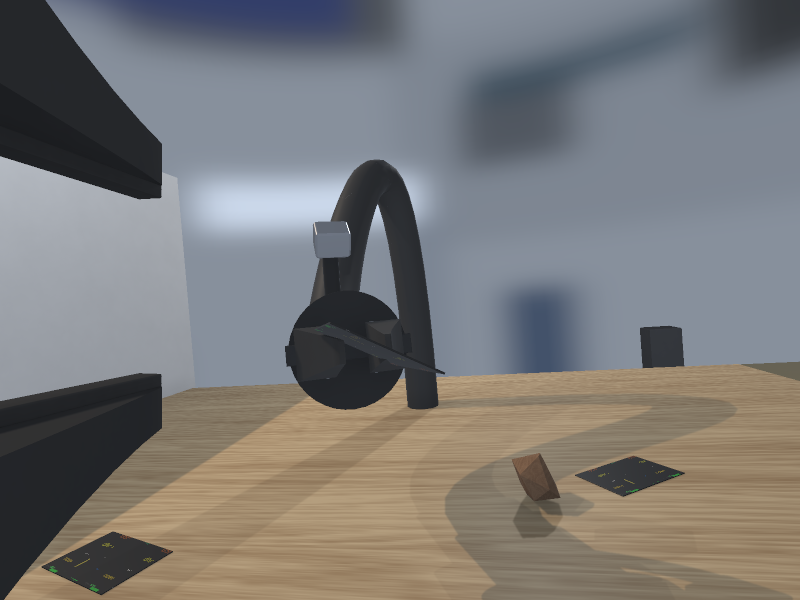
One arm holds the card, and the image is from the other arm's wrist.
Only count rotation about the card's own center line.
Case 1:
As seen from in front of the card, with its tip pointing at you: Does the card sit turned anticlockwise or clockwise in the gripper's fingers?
Clockwise

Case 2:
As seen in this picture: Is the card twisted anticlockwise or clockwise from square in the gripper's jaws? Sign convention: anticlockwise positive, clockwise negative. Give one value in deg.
-29.3

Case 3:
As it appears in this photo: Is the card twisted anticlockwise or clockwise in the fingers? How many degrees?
Clockwise, 29.3°

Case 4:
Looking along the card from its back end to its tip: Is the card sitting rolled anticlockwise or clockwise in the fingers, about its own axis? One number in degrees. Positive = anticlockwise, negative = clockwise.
+29.3
